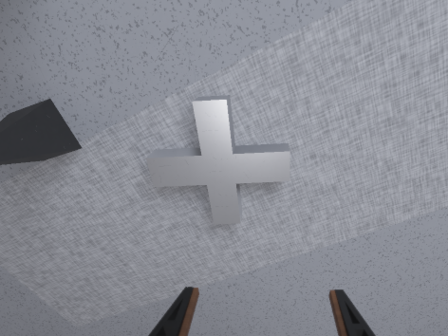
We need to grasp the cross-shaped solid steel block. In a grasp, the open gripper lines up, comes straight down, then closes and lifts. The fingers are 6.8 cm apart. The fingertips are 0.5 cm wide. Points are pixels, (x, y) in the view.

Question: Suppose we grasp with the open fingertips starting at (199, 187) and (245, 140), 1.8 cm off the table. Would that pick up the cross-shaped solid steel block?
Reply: Yes.
